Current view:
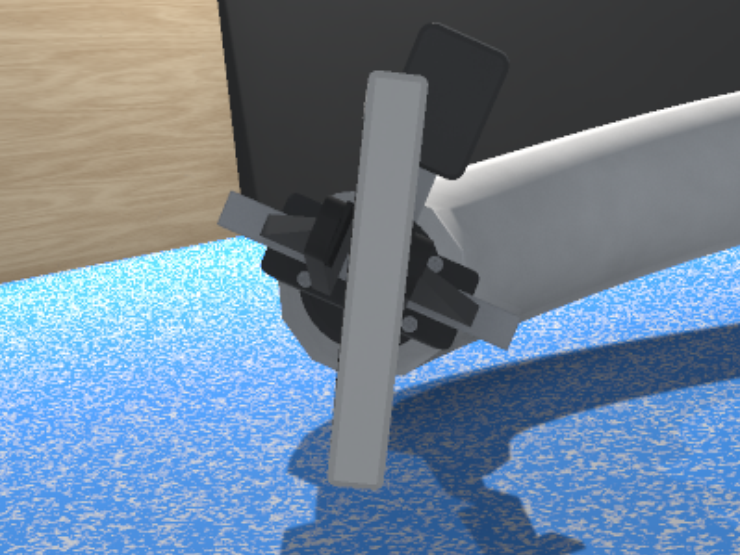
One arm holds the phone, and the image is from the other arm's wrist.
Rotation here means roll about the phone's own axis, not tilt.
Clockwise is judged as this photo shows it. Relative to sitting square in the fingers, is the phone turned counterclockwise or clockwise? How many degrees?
17° counterclockwise
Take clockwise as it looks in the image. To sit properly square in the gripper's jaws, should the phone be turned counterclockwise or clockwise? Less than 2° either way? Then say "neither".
clockwise
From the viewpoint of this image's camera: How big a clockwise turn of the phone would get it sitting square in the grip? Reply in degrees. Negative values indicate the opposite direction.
17
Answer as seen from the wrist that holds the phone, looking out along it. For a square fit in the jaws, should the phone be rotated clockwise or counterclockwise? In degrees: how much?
17° counterclockwise
